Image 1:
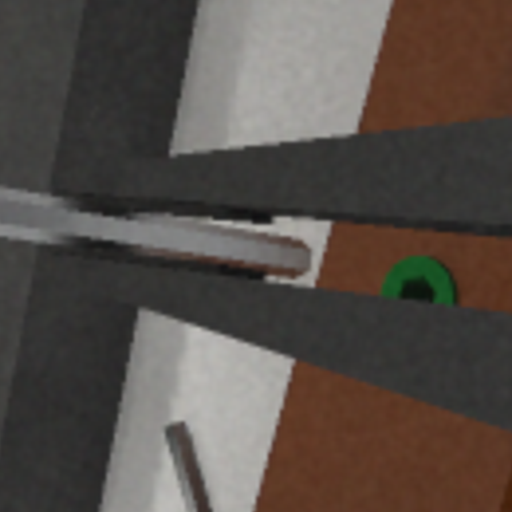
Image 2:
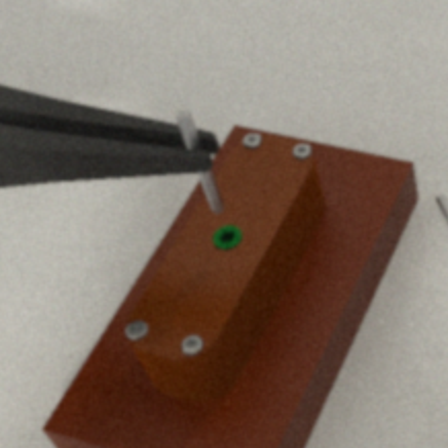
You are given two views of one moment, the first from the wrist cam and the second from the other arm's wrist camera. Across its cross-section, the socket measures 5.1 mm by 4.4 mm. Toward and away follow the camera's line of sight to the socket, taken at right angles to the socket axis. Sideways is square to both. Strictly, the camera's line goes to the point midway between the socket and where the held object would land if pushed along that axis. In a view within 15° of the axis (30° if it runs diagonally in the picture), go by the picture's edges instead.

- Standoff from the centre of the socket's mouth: 1.7 cm
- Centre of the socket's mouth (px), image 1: (415, 298)

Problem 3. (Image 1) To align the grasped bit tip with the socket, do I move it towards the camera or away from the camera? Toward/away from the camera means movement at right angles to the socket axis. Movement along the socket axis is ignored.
Towards

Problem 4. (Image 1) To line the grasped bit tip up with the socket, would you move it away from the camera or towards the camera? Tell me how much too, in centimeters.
0.2 cm towards
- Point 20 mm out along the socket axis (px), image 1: (294, 281)
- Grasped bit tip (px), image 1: (299, 259)
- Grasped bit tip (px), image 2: (219, 209)
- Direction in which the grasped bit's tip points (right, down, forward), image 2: [0.05, 0.64, 0.77]
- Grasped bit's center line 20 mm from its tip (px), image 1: (160, 237)
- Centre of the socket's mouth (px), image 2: (227, 236)

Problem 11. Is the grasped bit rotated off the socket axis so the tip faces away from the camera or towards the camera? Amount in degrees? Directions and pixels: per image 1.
0°
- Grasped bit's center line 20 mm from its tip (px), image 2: (202, 166)
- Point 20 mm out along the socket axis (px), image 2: (212, 196)

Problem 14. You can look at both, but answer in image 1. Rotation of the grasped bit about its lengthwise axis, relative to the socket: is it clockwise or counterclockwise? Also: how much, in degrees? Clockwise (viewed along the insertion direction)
Unclear from this view: somewhere between 2° counterclockwise and 31° counterclockwise. A closer look or another angle would help.
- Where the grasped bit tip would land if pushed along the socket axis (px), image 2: (232, 242)
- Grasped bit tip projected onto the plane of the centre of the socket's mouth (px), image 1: (400, 275)
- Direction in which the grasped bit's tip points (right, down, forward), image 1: [0.76, 0.13, 0.64]

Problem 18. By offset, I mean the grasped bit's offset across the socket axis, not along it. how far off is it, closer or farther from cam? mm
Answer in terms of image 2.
closer, 3 mm

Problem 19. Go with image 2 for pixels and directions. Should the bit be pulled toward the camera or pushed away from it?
pushed
